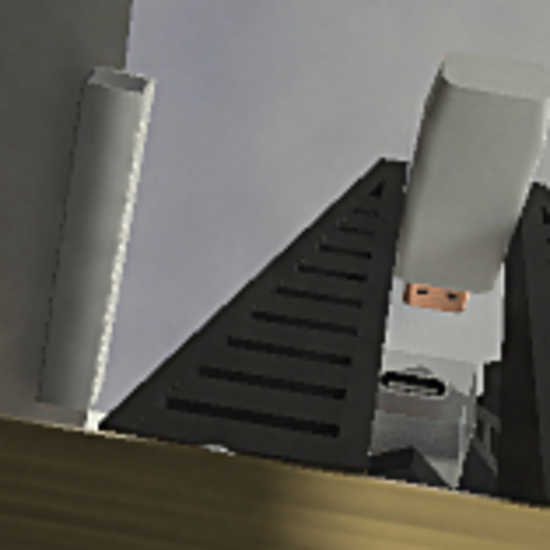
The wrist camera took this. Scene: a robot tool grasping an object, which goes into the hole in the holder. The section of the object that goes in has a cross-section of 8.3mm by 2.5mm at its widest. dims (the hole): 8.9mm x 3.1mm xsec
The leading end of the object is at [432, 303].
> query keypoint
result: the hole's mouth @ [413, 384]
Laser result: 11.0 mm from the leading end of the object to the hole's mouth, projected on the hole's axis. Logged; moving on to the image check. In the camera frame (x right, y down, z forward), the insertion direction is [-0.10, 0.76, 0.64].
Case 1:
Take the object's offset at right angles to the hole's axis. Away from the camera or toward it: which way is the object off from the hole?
away

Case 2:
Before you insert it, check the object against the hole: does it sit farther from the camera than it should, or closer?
Farther

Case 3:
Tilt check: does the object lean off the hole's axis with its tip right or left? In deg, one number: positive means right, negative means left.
-2

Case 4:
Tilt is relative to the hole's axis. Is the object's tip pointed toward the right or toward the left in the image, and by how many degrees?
Toward the left, 2°

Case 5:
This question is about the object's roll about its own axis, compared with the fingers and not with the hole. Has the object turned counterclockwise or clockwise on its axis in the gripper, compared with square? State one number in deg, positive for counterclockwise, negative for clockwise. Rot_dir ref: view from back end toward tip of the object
2

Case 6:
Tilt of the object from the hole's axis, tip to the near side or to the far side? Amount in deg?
far side, 4°
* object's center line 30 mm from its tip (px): [484, 122]
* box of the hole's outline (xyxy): [380, 371, 446, 396]
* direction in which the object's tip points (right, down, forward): [-0.13, 0.71, 0.69]
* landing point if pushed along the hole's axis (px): [420, 359]
